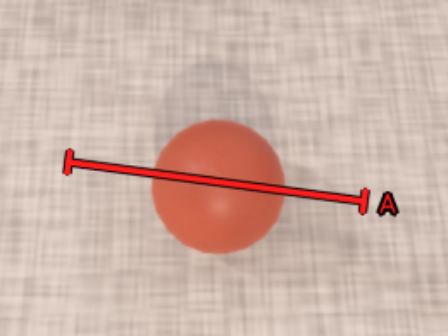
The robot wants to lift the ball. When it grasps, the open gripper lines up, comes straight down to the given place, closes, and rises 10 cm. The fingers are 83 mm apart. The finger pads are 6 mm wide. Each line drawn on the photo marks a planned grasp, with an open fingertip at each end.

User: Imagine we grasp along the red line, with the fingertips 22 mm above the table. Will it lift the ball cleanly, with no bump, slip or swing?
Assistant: Yes.
